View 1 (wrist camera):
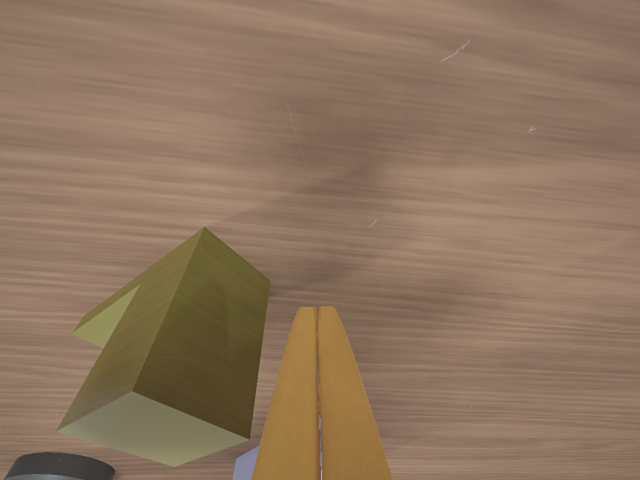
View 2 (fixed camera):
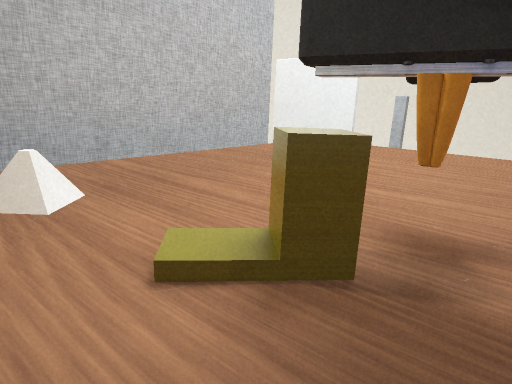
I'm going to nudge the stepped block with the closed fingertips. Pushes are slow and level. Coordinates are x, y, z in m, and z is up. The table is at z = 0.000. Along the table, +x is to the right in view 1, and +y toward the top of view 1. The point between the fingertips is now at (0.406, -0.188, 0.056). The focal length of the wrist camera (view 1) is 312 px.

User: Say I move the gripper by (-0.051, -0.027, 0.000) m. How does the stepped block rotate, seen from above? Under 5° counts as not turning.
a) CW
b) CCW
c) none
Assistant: b

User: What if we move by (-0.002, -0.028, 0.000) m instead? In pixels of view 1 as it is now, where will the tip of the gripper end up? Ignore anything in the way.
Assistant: (312, 365)

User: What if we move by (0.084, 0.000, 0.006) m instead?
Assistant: (616, 323)
